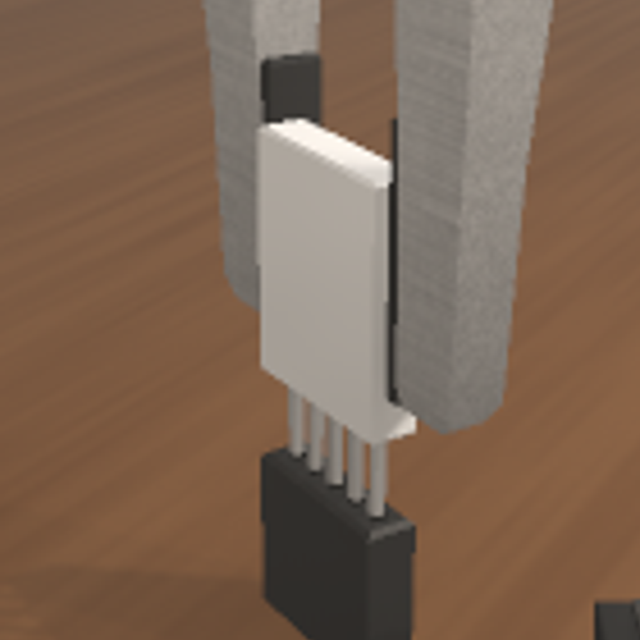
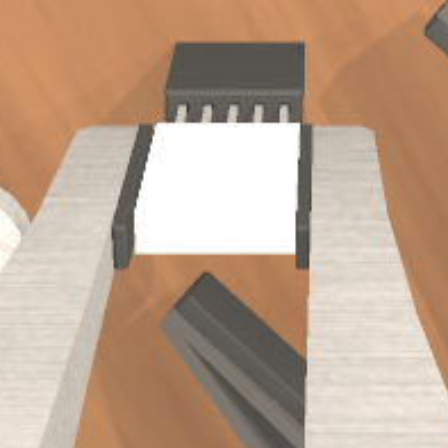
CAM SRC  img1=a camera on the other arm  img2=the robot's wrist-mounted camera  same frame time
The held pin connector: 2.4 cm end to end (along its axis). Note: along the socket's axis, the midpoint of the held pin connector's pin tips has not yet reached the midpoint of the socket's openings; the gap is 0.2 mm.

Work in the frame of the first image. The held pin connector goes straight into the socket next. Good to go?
Yes. It's lined up and straight, so guide it straight in.
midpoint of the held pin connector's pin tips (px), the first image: (335, 482)
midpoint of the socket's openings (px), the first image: (335, 484)
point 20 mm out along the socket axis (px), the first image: (336, 210)
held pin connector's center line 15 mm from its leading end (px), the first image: (336, 280)
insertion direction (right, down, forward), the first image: [-0.05, 0.91, 0.40]
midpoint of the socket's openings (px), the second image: (233, 108)
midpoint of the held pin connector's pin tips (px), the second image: (233, 109)
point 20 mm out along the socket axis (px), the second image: (219, 211)
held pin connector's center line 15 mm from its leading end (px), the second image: (223, 183)
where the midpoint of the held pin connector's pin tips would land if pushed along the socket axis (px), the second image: (233, 108)
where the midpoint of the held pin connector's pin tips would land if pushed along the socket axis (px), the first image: (335, 484)
